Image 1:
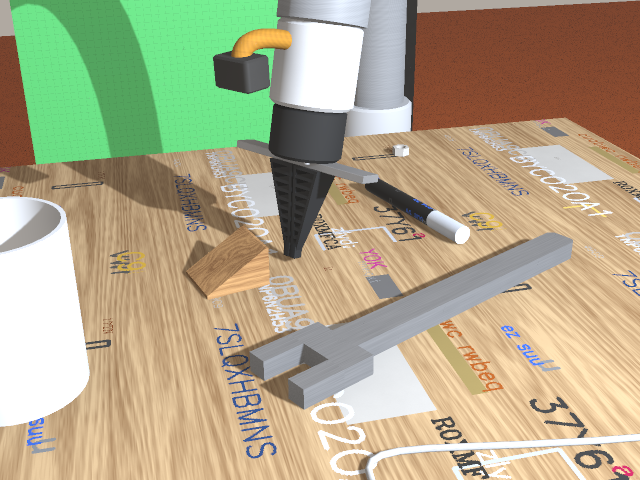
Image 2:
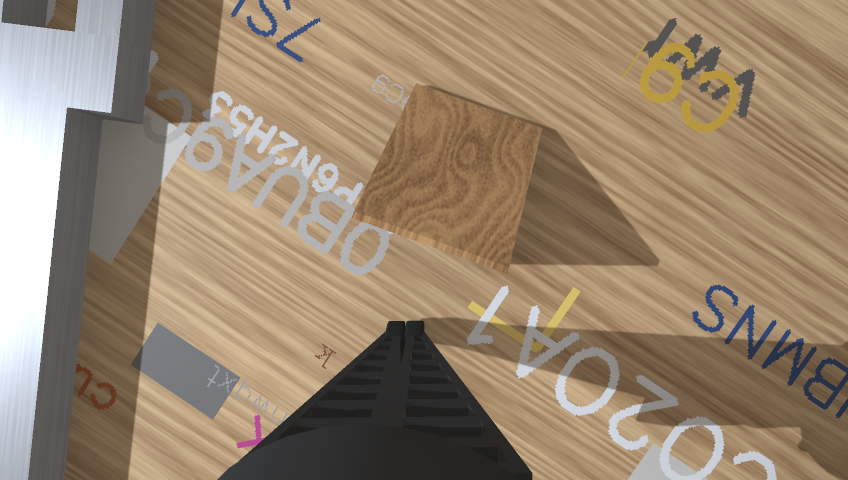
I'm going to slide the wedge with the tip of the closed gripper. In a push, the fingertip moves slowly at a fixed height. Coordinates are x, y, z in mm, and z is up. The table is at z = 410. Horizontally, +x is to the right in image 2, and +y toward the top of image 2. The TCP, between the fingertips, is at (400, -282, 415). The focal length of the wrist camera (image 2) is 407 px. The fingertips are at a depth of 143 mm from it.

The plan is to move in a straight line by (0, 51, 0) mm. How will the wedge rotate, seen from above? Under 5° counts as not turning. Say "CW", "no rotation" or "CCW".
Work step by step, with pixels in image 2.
The push goes from (406, 331) to (405, 187).
In image 2, it goes mostly up.
The center of mass is at (448, 191).
The push's line passes left of the center of mass.
Pushing up, left of the center of mass, turns it clockwise.
Answer: CW

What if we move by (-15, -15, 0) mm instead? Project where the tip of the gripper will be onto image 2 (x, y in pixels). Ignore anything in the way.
(363, 373)

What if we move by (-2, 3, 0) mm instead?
(401, 322)

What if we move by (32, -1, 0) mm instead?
(498, 334)

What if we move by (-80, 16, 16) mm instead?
(149, 291)
